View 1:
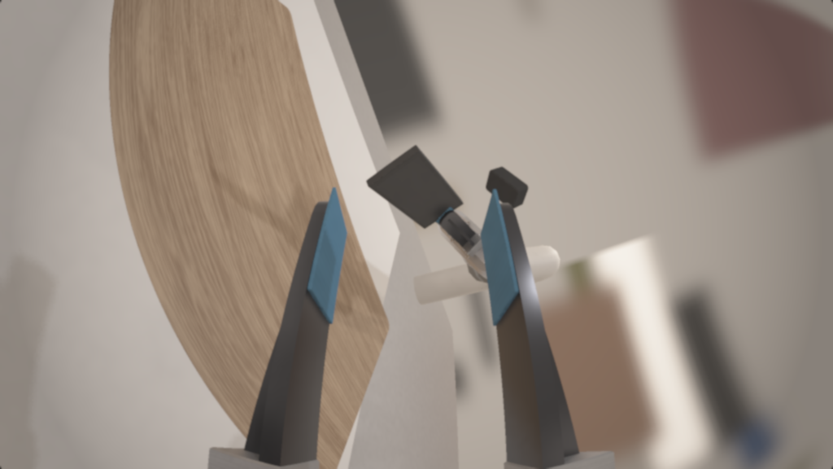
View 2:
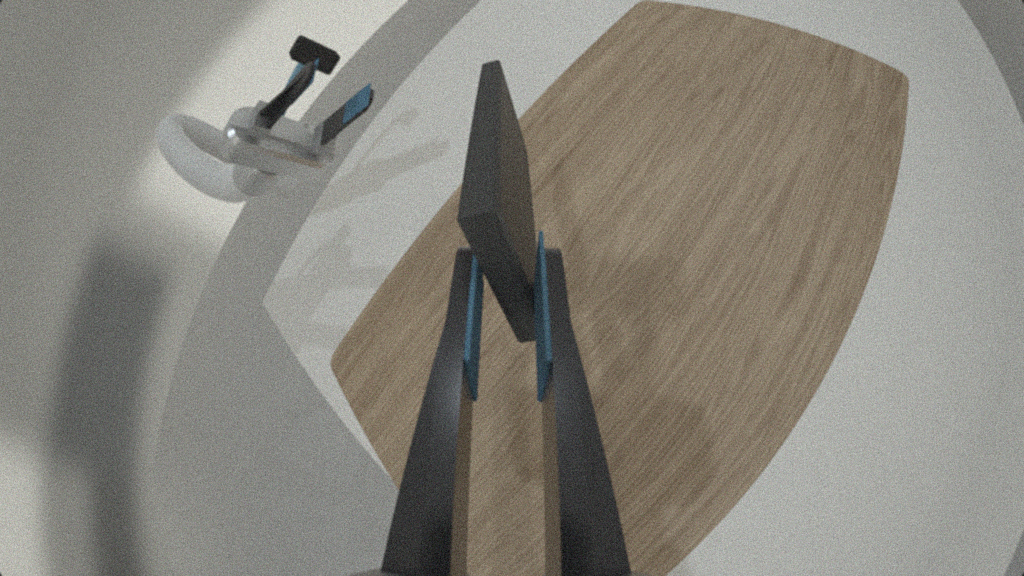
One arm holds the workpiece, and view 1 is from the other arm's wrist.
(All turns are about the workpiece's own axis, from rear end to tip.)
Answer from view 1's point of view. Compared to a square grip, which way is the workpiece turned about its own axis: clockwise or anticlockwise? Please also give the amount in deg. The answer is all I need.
clockwise, 16°
